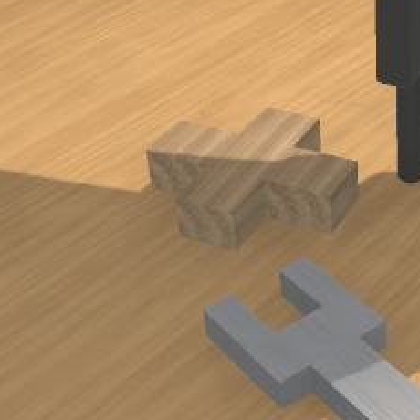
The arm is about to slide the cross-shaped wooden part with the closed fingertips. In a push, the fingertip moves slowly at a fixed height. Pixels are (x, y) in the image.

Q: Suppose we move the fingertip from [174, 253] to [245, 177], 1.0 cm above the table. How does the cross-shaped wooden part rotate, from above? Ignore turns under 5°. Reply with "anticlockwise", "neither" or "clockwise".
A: neither
